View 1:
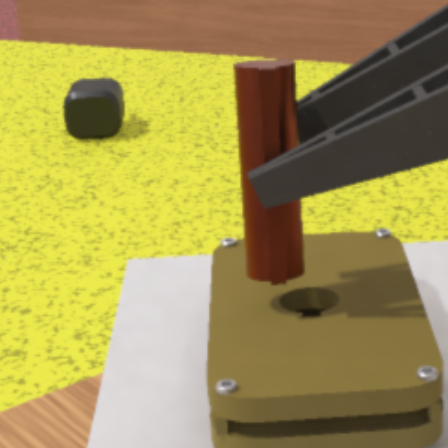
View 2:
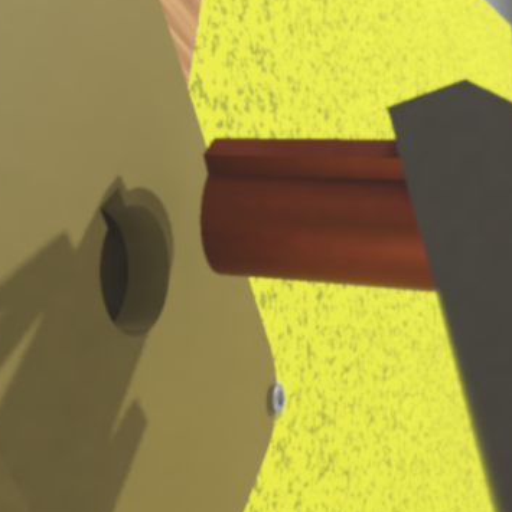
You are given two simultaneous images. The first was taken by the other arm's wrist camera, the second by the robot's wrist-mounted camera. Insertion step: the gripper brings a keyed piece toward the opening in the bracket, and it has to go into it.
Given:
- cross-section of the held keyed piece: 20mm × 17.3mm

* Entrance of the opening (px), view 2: [137, 269]
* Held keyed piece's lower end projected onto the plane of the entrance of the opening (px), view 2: [160, 217]
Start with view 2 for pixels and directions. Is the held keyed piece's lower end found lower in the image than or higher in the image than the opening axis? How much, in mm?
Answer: Higher, 7.4 mm
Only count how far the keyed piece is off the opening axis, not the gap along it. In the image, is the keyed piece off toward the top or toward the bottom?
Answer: Top
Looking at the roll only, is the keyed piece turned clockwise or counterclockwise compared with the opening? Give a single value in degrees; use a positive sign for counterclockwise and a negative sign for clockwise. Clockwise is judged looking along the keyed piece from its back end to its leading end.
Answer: 3
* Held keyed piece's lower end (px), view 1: [275, 272]
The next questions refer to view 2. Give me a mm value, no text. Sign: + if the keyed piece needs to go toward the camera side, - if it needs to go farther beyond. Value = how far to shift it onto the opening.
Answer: 6.7
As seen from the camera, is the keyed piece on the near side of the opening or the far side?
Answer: far
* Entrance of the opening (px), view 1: [309, 299]
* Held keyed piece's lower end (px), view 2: [224, 213]
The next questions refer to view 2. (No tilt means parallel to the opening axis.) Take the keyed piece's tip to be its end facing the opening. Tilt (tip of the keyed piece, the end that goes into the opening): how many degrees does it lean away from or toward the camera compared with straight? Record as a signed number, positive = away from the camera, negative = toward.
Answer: -3°
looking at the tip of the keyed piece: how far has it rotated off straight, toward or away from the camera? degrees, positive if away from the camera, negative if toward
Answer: -3°
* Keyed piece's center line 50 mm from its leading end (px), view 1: [266, 104]
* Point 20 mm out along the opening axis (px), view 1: [306, 238]
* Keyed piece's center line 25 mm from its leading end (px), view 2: [403, 222]
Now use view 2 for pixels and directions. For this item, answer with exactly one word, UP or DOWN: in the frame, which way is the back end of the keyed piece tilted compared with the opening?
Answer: DOWN
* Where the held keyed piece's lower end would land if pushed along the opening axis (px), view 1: [277, 305]
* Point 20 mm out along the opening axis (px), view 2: [269, 267]
